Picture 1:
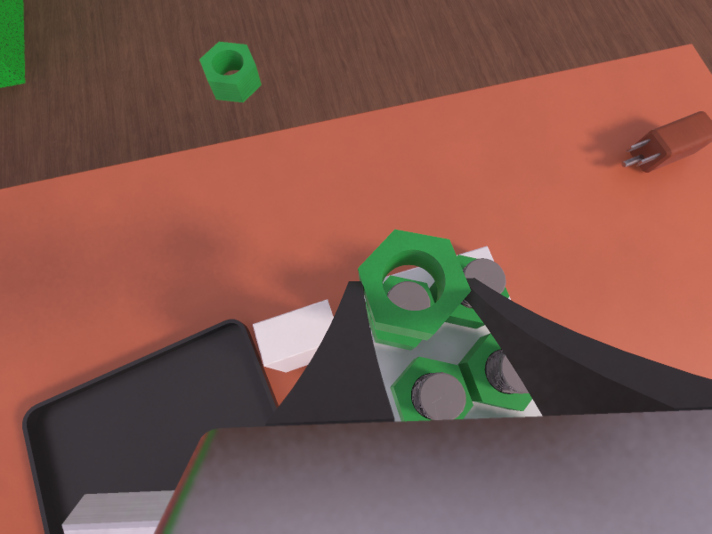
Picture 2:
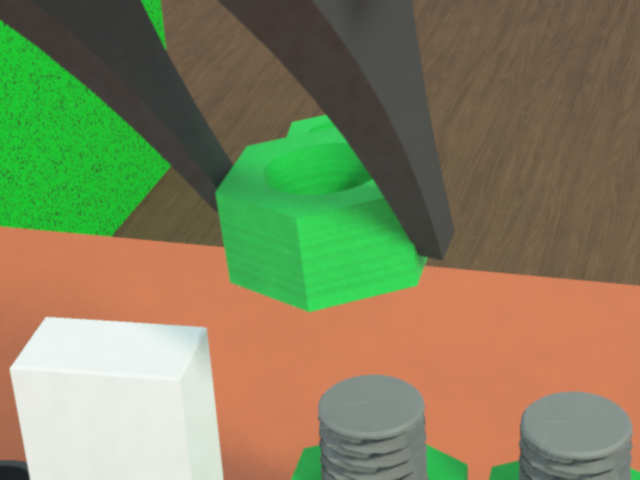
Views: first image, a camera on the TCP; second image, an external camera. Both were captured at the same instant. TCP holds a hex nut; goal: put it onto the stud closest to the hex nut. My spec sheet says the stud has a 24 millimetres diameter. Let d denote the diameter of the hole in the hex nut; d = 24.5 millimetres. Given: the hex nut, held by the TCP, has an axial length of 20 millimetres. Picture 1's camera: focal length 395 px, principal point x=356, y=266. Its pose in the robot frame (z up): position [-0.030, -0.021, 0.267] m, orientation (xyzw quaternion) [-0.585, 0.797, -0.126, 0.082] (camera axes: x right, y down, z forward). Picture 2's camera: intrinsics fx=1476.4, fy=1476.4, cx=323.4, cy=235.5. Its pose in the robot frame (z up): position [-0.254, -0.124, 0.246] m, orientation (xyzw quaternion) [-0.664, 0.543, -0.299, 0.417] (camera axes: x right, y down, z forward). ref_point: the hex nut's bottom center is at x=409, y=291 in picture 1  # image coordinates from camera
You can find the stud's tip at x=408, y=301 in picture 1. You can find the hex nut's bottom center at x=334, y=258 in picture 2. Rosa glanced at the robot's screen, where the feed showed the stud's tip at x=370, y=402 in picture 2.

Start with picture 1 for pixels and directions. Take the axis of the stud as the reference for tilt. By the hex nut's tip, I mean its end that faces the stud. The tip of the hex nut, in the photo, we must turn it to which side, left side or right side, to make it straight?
left

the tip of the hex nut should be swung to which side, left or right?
left

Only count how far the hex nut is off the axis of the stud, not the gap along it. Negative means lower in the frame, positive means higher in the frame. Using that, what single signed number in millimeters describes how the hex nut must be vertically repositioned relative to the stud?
+3 mm

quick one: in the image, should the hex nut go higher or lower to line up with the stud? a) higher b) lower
a

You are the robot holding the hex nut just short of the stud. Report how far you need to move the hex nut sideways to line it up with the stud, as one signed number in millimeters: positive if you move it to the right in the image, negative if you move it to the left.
+5 mm
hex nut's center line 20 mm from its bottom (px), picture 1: x=413, y=279
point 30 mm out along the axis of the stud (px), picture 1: x=417, y=287
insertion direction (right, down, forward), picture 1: [-0.02, 0.30, 0.95]
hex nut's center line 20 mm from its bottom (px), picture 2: x=323, y=169
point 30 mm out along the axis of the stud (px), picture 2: x=365, y=282
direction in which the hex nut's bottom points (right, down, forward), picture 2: [0.11, 0.89, 0.44]
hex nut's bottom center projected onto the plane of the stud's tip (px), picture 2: x=343, y=404
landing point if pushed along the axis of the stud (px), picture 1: x=399, y=308
